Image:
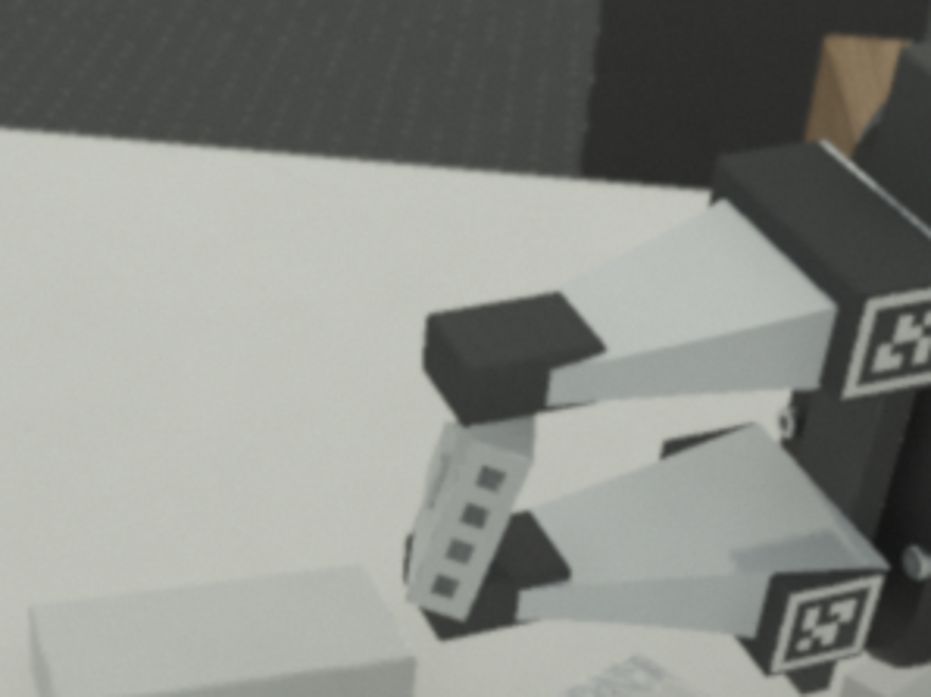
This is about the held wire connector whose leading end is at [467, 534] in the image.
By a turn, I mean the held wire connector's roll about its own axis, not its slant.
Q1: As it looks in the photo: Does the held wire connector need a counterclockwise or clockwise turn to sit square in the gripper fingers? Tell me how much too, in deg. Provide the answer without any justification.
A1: 14 degrees counterclockwise
